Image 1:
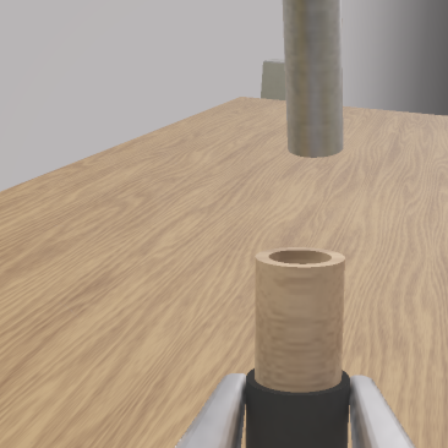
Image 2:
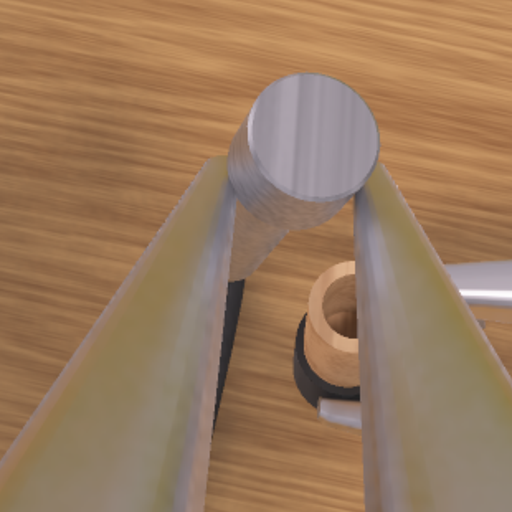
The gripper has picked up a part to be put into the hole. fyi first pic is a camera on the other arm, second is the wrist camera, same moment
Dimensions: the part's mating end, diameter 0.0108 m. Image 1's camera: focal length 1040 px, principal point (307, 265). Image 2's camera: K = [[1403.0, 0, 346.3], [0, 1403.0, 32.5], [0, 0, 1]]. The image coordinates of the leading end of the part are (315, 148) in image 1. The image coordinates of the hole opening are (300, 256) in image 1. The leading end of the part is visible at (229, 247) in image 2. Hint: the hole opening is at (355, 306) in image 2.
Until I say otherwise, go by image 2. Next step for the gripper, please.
Swing the part's back end 12.7° to the left and 2.6° further from the camera, pivoting on its leading end. Move the part 21.4 mm to the right and 2.3 mm nearer to the camera. Then push it straight in.
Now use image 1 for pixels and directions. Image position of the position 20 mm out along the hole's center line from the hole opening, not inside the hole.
(302, 144)
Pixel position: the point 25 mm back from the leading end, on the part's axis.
(312, 19)
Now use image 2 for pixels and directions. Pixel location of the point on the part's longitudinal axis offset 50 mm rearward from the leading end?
(309, 142)
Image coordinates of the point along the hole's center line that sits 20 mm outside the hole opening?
(364, 267)
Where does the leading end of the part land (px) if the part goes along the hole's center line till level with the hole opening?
(230, 281)
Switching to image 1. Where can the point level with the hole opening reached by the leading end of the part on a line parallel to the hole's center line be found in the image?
(313, 233)
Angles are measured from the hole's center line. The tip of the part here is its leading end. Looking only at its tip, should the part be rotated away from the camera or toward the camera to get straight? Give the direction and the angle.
Toward the camera, 12.7°
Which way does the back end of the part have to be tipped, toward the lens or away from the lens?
Away from the lens
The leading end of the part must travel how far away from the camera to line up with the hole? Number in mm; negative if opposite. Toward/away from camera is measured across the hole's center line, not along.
-21.4
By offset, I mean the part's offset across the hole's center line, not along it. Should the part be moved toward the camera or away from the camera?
toward the camera
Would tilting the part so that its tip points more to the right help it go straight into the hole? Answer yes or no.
no
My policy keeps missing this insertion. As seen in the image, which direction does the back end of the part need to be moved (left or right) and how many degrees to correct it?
Right, 2.6 degrees
